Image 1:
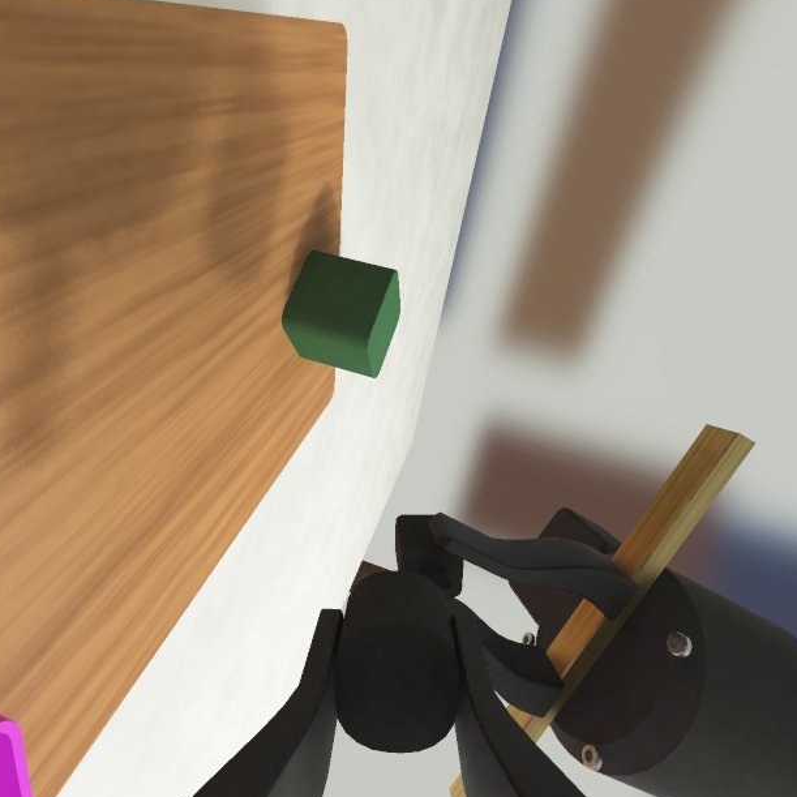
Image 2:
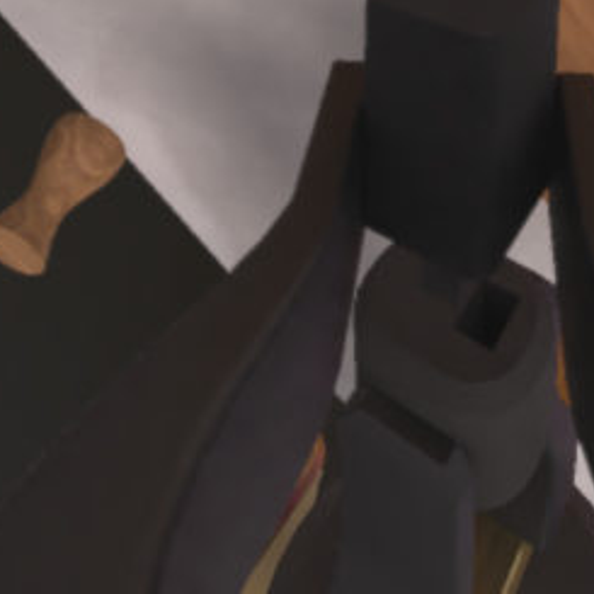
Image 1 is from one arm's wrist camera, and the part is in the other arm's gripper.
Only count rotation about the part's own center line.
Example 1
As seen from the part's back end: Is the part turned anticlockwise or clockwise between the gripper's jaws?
Clockwise

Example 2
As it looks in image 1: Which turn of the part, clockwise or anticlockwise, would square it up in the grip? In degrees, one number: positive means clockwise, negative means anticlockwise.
+28

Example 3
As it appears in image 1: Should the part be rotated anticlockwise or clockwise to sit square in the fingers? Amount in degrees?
28 degrees clockwise

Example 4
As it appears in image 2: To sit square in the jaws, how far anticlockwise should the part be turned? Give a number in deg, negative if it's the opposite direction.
+28
